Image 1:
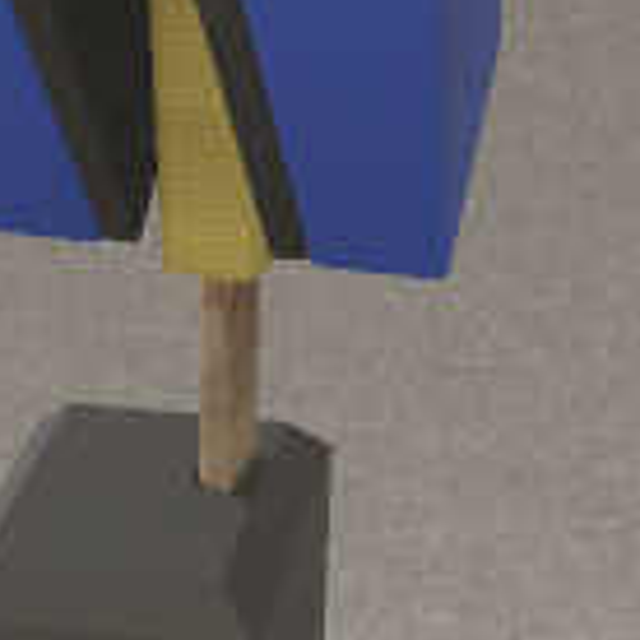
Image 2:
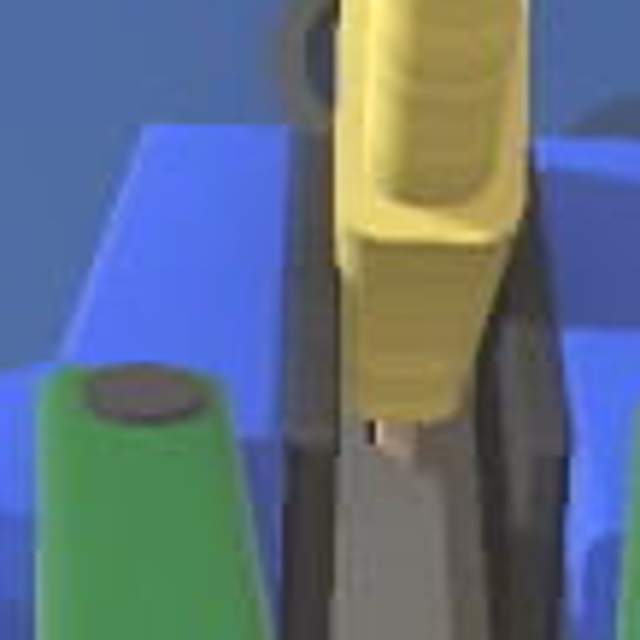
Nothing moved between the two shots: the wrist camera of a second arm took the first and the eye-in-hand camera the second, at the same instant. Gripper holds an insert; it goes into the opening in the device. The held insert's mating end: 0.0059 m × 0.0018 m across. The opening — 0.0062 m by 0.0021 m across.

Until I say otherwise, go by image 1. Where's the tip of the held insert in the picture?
(226, 469)

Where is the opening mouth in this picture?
(220, 468)

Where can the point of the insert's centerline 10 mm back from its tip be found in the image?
(228, 292)

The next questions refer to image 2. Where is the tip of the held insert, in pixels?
(395, 408)

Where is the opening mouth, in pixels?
(386, 400)

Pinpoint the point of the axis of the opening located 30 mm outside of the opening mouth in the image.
(412, 176)

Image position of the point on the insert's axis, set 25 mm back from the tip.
(414, 246)

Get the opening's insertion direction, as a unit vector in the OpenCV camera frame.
[-0.03, 0.35, 0.94]

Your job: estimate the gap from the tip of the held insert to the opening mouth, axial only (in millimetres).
0 mm

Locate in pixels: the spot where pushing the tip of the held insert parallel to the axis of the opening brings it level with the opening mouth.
(395, 410)

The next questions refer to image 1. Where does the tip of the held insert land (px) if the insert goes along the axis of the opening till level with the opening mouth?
(225, 473)

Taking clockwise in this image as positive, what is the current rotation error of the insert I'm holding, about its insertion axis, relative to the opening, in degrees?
+4.9°

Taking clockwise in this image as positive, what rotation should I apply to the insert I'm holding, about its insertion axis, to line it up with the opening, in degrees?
-4.9°

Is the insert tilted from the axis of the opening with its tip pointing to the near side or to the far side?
Far side
